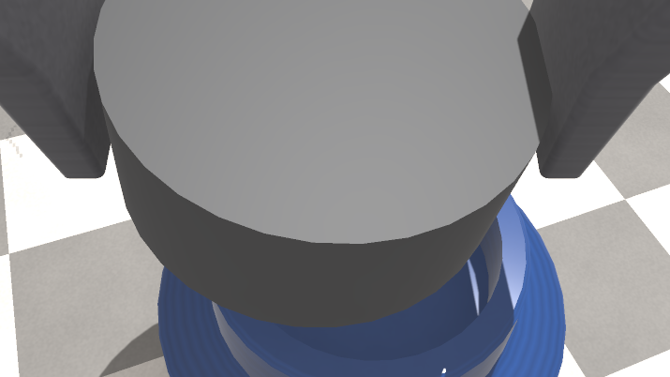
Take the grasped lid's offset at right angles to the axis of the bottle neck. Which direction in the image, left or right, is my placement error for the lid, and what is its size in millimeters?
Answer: Left, 10 mm

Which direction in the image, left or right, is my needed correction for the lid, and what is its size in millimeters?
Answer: Right, 10 mm

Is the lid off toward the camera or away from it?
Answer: away

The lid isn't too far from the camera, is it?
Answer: Yes, it is.

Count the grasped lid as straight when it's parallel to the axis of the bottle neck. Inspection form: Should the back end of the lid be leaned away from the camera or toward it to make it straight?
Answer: The back end should be leaned 5° away from the camera.

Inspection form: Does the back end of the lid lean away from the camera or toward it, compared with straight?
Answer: The back end leans 5° toward the camera.

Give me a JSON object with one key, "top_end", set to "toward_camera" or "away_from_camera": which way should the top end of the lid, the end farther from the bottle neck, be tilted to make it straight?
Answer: {"top_end": "away_from_camera"}

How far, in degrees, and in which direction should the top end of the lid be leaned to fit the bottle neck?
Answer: 5° to the left

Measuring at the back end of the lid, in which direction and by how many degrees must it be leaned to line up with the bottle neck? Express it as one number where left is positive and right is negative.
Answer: +5°
